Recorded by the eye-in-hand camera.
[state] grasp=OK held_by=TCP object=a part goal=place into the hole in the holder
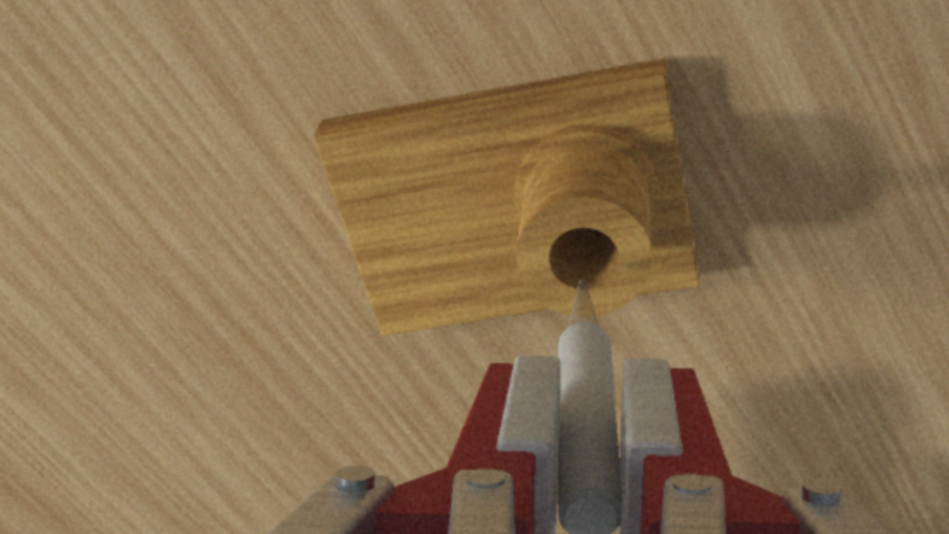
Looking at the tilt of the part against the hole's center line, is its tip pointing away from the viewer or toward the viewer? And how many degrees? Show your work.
Tip at x=582, y=282
50 mm back along its center line: x=587, y=416
If it were straight, that would be at x=576, y=437
The difference has a component of 20.6 px toward the viewer
At about 4.94 px/mm, that's 20.6 / 4.94 = 4.2 mm
Its back end leans asin(4.2 / 50) = 5° that way, so its tip points away from the viewer
Final answer: Away, 5°

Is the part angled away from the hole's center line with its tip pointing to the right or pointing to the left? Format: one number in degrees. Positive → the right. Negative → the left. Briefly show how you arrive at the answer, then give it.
Tip at x=582, y=282
50 mm back along its center line: x=587, y=416
If it were straight, that would be at x=576, y=437
The difference has a component of 10.1 px to the right
At about 6.16 px/mm, that's 10.1 / 6.16 = 1.6 mm
Its back end leans asin(1.6 / 50) = 2° that way, so its tip points to the left
Final answer: -2

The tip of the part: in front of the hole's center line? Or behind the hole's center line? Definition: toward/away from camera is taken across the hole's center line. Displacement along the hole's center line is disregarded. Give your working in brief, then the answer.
Tip at x=582, y=282, hole at x=583, y=259
Gap along the axis ≈ 6.8 mm
Pushed straight in, it lands at x=583, y=265
Its miss has a component of 6.6 px away from the viewer
Scale that way ≈ 4.42 px/mm
Offset = 6.6 / 4.42 = 1.5 mm
Final answer: Behind

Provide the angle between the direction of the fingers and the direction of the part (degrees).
11°
